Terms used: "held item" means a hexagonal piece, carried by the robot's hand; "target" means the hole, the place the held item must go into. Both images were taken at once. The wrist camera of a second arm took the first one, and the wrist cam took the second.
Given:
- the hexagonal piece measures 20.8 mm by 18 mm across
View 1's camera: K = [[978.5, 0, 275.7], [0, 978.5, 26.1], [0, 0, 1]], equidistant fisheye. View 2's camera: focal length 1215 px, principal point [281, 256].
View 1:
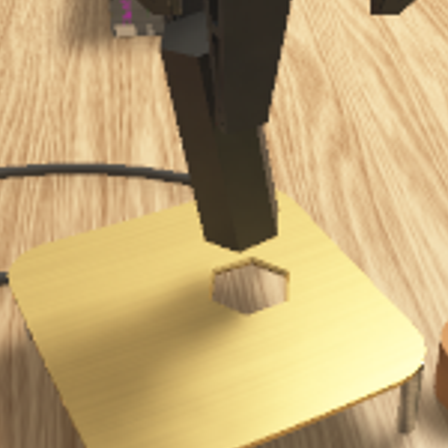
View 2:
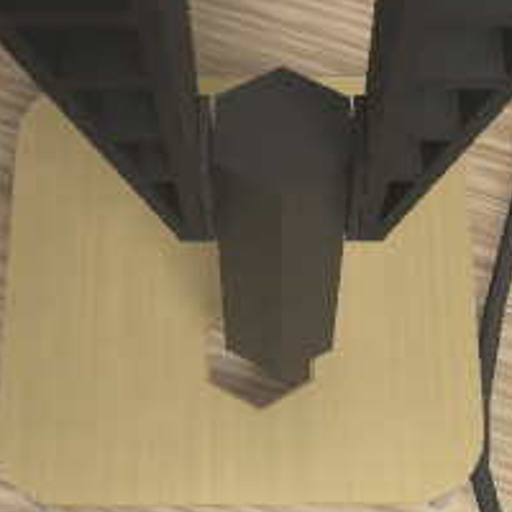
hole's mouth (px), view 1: [249, 284]
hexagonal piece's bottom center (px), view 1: [242, 224]
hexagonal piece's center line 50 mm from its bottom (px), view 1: [207, 55]
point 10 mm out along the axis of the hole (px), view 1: [248, 255]
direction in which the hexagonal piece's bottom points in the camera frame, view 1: [0.14, 0.86, 0.49]
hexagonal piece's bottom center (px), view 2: [279, 321]
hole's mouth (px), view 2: [259, 349]
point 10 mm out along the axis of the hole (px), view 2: [258, 333]
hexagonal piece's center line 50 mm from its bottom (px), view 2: [281, 155]
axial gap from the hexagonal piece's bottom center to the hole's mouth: 17.1 mm
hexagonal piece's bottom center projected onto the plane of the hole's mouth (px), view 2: [279, 349]
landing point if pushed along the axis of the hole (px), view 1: [243, 276]
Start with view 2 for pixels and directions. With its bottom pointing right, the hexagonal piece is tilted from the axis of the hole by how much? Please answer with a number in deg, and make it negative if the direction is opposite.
-1
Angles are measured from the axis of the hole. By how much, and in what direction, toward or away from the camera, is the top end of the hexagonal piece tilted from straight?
9° away from the camera
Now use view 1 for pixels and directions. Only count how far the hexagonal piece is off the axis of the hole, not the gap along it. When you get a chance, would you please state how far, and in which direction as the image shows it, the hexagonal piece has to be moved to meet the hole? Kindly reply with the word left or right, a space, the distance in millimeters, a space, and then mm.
right 1.5 mm
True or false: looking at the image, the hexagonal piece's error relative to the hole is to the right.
False
